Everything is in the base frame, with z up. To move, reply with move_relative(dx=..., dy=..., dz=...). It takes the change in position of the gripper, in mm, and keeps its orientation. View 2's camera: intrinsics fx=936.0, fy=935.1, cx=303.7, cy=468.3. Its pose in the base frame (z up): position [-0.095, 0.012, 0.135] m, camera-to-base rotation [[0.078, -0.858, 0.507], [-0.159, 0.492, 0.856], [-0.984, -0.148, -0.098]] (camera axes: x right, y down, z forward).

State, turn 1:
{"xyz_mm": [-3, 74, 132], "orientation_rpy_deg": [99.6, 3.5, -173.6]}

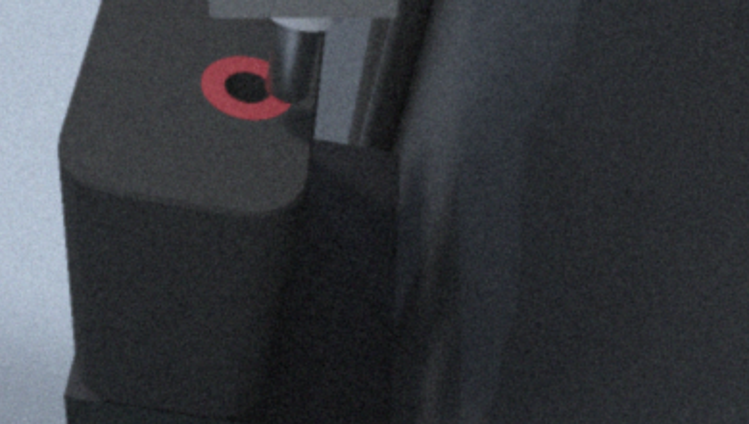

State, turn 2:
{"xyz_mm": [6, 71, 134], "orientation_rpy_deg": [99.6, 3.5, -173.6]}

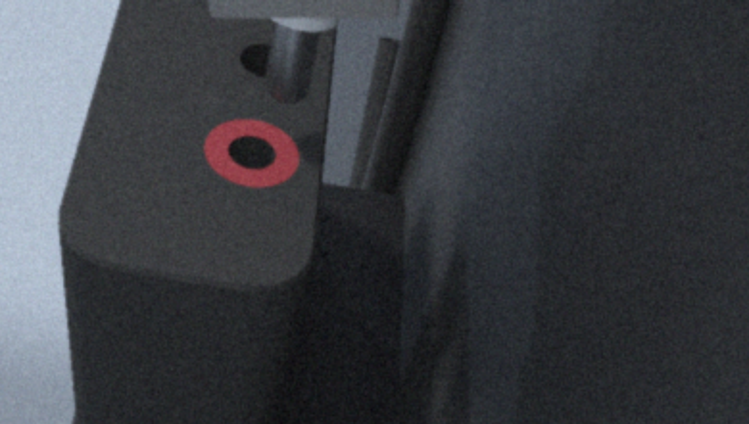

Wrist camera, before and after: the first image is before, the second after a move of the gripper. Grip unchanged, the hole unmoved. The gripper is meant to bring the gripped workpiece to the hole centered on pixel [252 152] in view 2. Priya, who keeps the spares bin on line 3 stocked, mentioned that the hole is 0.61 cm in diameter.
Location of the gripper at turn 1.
[-3, 74, 132]
